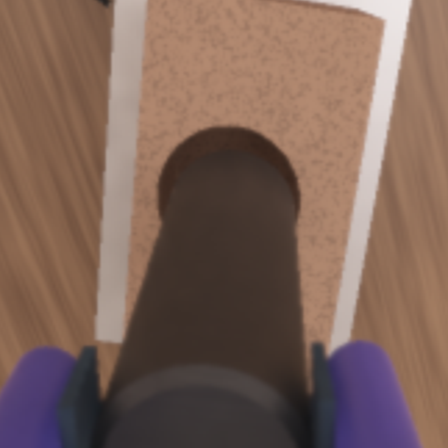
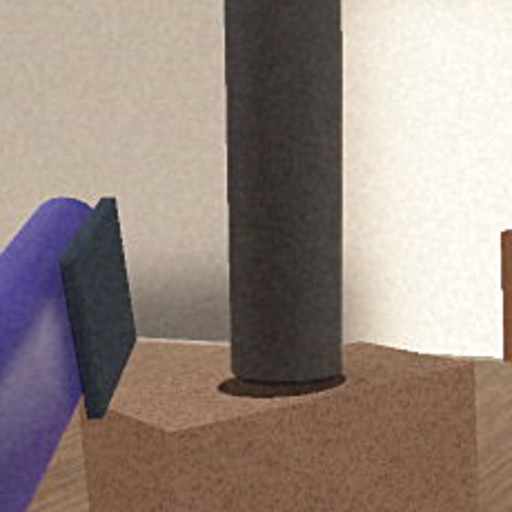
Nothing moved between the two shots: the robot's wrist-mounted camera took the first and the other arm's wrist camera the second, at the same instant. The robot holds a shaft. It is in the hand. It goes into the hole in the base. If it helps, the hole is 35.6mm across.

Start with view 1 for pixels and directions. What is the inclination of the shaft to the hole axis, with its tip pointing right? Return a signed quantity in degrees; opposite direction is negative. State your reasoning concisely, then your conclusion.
Tip at [232, 212]
50 mm back along its center line: [224, 280]
If it were straight, that would be at [228, 266]
The difference has a component of 4.7 px left
At about 4.93 px/mm, that's 4.7 / 4.93 = 1.0 mm
Its rear end leans asin(1.0 / 50) = 1° that way, so its tip points right
Answer: 1
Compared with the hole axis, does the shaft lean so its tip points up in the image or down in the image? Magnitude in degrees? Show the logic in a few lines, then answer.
Tip at [232, 212]
50 mm back along its center line: [224, 280]
If it were straight, that would be at [228, 266]
The difference has a component of 13.4 px down in the image
At about 4.81 px/mm, that's 13.4 / 4.81 = 2.8 mm
Its rear end leans asin(2.8 / 50) = 3° that way, so its tip points up in the image
Answer: 3 degrees up
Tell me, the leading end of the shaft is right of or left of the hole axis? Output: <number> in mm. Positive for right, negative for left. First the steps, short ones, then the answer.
Tip at [232, 212], hole at [228, 200]
Gap along the axis ≈ 0.9 mm
Pushed straight in, it lands at [232, 211]
Its miss has a component of 3.1 px right
Scale that way ≈ 4.05 px/mm
Offset = 3.1 / 4.05 = 0.8 mm
Answer: 0.8
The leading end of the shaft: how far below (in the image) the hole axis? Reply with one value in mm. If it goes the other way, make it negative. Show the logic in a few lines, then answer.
Tip at [232, 212], hole at [228, 200]
Gap along the axis ≈ 0.9 mm
Pushed straight in, it lands at [232, 211]
Its miss has a component of 10.9 px down in the image
Scale that way ≈ 4.08 px/mm
Offset = 10.9 / 4.08 = 2.7 mm
Answer: 2.7
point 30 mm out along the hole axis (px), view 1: [226, 229]
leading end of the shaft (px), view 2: [287, 376]
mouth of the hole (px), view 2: [282, 382]
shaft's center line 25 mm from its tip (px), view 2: [286, 287]
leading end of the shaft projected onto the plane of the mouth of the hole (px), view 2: [287, 380]
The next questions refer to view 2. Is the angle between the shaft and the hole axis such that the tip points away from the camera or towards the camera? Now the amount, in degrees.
1 degree towards
